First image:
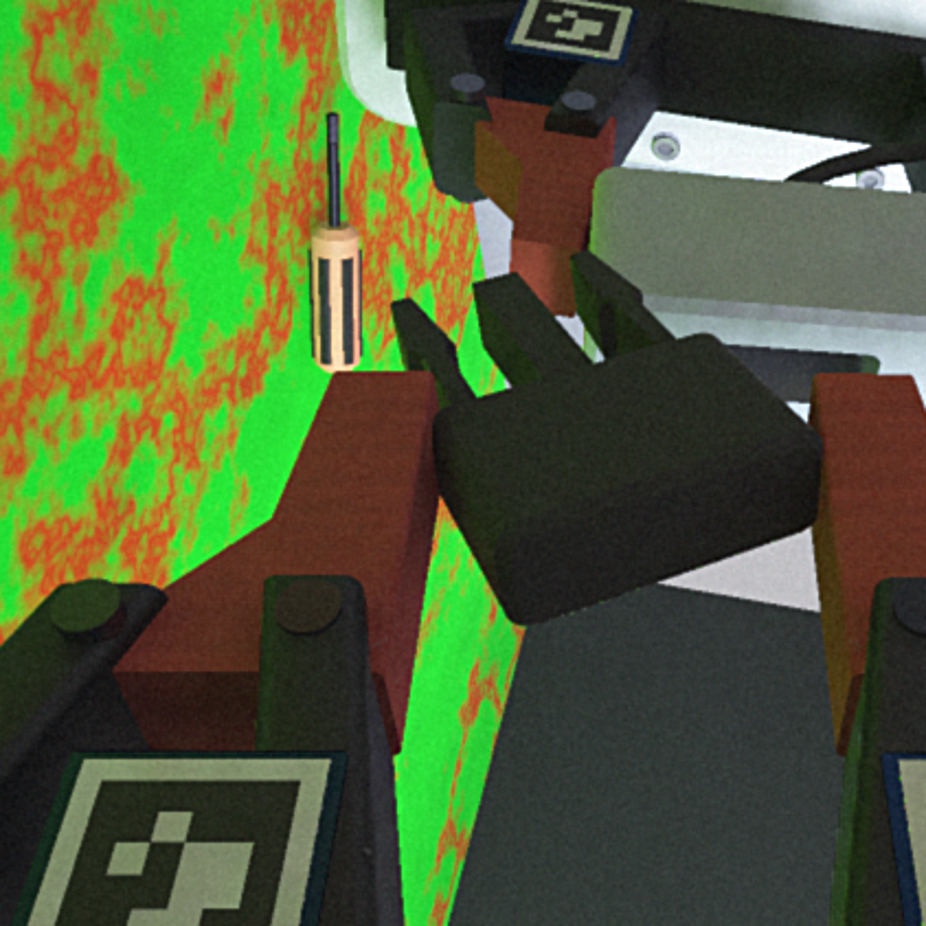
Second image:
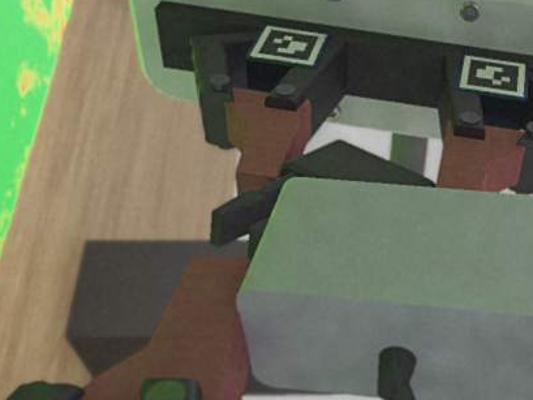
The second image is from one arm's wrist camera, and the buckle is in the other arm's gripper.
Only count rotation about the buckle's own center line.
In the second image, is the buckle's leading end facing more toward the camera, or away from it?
Toward
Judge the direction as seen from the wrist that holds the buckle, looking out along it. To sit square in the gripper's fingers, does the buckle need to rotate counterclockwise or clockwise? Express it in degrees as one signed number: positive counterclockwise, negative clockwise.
-5
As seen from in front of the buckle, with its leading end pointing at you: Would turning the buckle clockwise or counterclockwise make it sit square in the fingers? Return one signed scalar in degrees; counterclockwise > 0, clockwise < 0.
5
